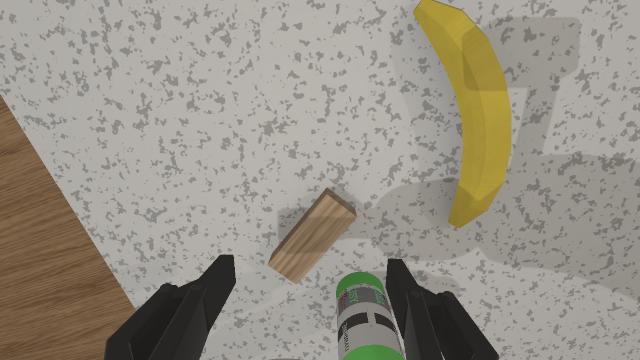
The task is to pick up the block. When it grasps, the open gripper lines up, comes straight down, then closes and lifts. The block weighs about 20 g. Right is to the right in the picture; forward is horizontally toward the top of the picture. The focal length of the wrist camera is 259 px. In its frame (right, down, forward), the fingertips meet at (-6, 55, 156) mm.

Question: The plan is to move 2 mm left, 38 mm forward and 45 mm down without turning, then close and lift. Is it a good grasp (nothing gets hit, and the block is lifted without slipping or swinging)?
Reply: No.

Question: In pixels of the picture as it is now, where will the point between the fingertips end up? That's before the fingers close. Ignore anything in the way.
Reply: (310, 188)

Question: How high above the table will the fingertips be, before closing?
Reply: 6 mm

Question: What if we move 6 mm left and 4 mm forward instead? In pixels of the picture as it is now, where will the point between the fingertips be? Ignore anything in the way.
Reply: (300, 264)

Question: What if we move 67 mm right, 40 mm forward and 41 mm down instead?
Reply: (409, 188)

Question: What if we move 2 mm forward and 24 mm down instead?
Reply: (312, 247)
